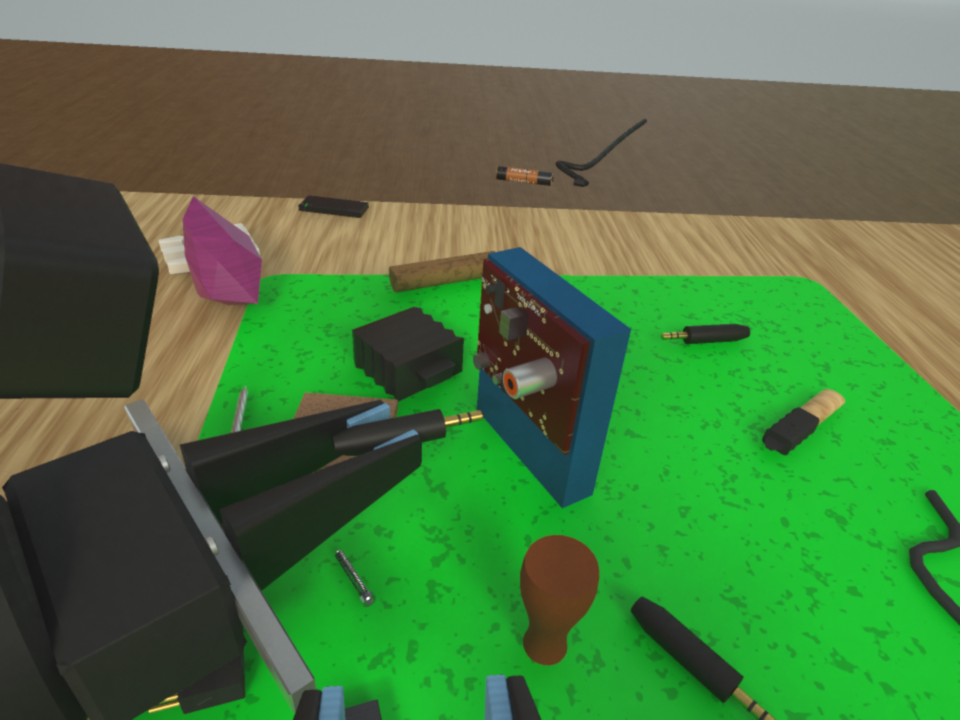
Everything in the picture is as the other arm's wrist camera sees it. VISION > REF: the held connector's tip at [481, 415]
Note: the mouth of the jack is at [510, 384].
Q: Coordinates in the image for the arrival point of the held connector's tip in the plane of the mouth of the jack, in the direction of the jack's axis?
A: [508, 406]

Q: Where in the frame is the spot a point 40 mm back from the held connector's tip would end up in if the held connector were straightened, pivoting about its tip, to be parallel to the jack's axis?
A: [367, 453]

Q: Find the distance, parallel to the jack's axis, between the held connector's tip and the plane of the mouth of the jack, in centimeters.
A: 1.03 cm

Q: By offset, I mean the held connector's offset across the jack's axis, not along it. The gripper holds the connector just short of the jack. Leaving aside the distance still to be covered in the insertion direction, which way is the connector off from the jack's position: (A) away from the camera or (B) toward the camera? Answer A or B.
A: A

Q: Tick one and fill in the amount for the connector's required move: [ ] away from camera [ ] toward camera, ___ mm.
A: Toward camera, 6.3 mm

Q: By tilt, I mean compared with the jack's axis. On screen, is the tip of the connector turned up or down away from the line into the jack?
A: down

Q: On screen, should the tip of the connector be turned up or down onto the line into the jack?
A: up

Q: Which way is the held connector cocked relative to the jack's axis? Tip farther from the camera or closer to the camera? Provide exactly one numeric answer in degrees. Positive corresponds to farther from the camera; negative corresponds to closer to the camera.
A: -6

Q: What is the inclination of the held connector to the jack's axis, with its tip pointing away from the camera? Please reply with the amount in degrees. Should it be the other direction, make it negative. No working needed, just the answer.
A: -6

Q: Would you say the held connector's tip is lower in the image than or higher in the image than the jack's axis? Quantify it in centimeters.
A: lower, 0.67 cm

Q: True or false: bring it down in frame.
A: False

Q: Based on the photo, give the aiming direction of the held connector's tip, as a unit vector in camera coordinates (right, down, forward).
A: [0.93, -0.16, 0.33]
